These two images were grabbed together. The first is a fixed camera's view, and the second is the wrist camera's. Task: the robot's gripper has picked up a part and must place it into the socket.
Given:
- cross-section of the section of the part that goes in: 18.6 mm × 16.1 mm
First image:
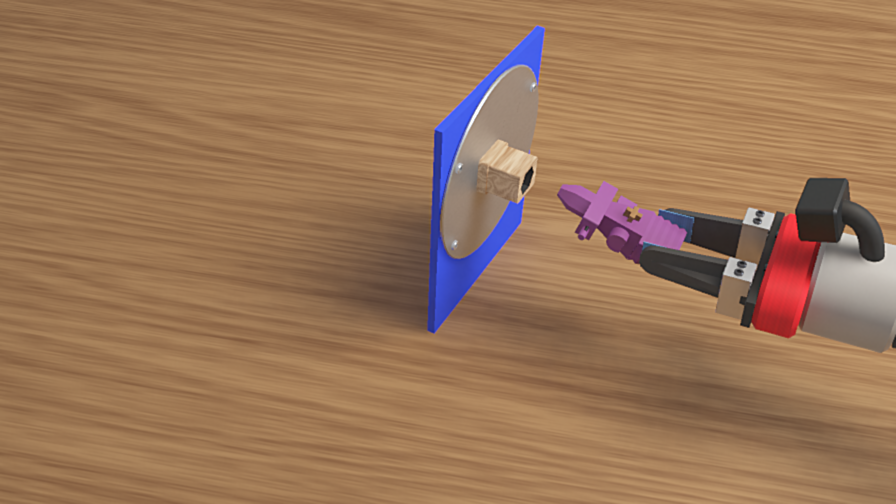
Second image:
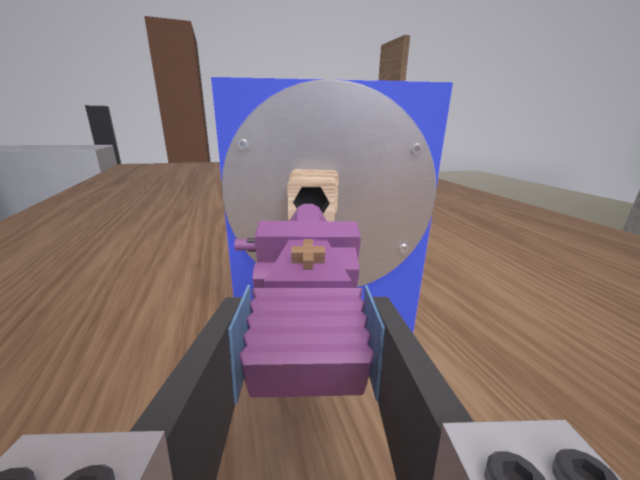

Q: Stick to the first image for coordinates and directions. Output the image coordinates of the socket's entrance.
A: (527, 180)
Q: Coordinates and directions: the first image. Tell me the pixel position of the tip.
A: (559, 189)
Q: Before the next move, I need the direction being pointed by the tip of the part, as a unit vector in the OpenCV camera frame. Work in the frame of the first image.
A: [-0.86, -0.50, 0.09]
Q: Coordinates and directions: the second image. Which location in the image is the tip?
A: (308, 210)
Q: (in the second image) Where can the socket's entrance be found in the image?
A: (311, 202)
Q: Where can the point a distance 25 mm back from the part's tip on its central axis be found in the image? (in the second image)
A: (308, 240)
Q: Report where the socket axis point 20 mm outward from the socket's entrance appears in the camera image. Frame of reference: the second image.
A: (308, 212)
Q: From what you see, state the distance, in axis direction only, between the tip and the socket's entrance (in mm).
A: 23.9
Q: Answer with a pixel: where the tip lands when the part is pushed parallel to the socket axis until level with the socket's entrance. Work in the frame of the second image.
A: (311, 198)
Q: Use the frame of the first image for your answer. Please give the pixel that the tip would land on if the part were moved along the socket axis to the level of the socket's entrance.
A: (527, 177)
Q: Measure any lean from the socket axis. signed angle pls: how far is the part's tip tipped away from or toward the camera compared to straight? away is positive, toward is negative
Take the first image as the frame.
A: -13°
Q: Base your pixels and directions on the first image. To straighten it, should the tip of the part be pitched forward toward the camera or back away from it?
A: The tip should be pitched back away from the camera.
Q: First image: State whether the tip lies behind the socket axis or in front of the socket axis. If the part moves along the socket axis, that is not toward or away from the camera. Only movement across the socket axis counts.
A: in front
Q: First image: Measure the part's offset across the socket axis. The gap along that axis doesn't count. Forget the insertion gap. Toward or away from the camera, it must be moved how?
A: Away from the camera
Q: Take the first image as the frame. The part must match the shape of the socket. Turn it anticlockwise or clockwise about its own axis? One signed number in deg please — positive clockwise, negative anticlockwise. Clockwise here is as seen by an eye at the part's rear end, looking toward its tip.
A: -1
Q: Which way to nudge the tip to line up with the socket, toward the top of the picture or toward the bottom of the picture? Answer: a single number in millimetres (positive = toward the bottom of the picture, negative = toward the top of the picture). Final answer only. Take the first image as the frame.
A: +1.9
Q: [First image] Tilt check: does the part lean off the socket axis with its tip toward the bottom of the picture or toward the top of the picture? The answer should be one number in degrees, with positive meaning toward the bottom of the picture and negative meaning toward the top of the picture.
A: -9
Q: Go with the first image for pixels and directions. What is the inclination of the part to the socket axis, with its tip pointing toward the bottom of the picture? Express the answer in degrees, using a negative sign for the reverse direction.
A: -9
